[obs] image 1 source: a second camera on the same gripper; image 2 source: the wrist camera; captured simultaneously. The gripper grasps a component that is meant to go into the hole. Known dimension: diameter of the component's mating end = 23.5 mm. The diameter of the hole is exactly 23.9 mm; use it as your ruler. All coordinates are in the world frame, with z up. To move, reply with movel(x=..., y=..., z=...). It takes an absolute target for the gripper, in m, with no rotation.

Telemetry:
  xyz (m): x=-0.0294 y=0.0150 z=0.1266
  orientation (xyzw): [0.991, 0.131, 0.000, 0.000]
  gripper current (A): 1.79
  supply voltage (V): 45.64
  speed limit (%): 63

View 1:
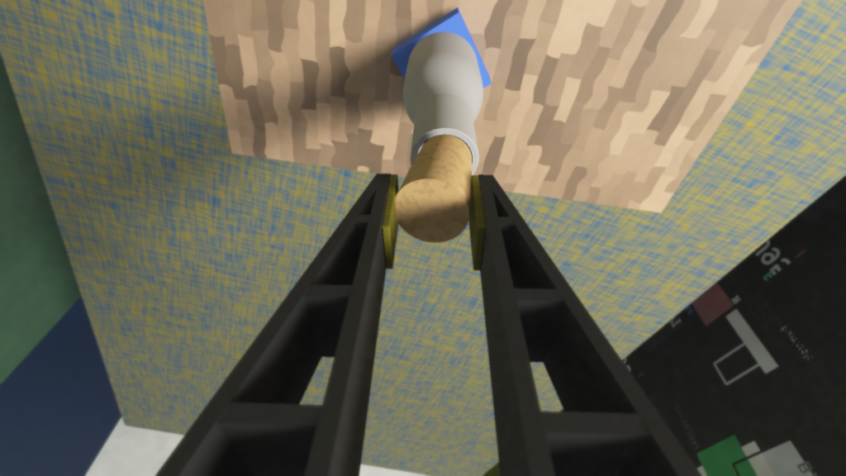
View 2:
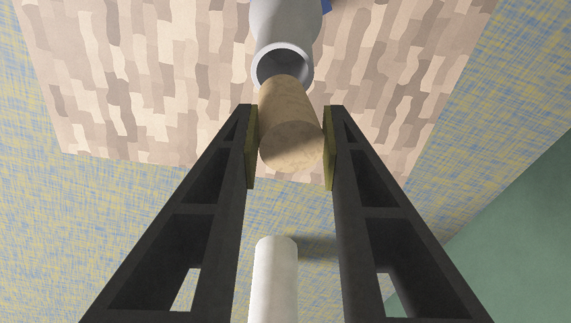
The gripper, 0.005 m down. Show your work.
Now at x=-0.0294 y=0.0150 z=0.1266
Move by x=0.0000 y=0.0000 z=-0.0050
x: -0.0294 + 0.0000 = -0.0294
y: 0.0150 + 0.0000 = 0.0150
z: 0.1266 - 0.0050 = 0.1216
Answer: movel(x=-0.0294, y=0.0150, z=0.1216)
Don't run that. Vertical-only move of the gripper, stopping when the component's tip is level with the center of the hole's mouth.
movel(x=-0.0294, y=0.0150, z=0.1171)
